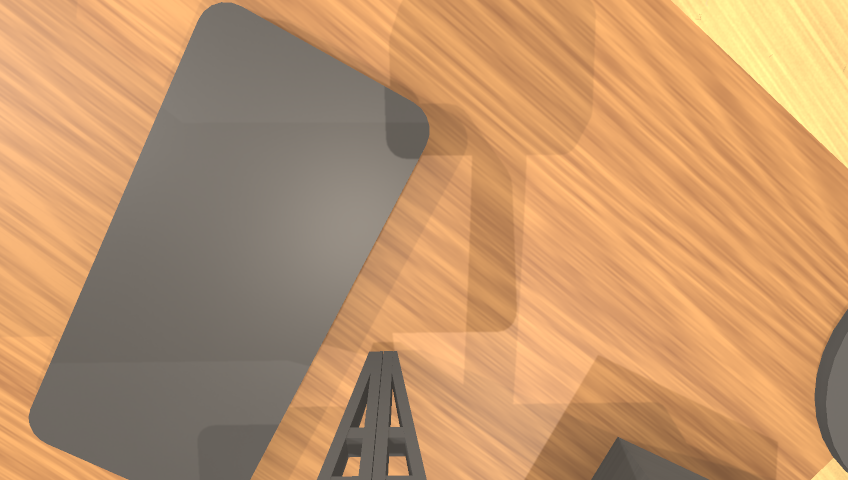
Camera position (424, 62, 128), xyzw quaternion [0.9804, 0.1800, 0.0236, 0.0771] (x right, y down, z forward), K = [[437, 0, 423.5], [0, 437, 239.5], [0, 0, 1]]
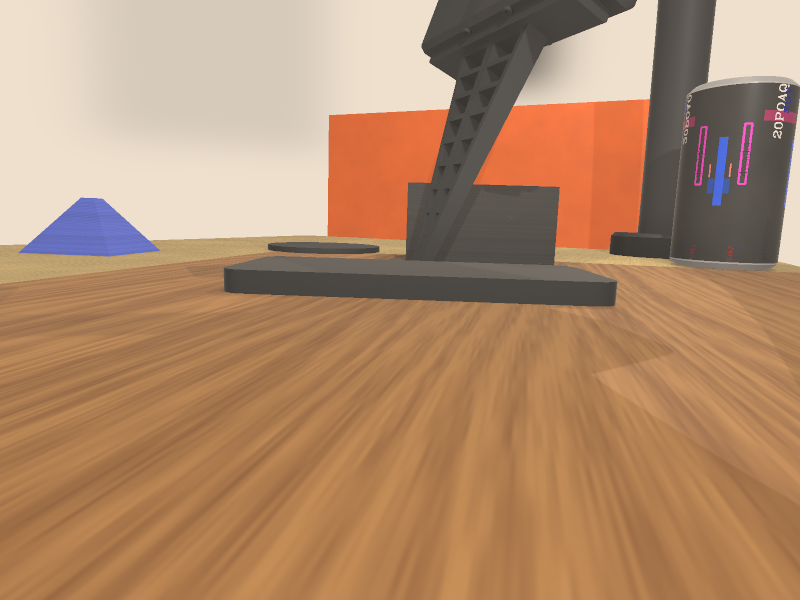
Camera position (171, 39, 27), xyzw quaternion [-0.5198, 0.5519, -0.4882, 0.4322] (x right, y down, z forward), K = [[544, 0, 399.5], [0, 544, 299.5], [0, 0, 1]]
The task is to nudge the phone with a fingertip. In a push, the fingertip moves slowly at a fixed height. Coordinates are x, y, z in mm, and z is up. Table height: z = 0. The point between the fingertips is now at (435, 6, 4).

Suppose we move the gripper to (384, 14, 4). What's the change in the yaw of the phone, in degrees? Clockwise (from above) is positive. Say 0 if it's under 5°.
0

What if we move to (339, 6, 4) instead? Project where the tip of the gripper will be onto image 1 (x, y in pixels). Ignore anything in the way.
(64, 247)
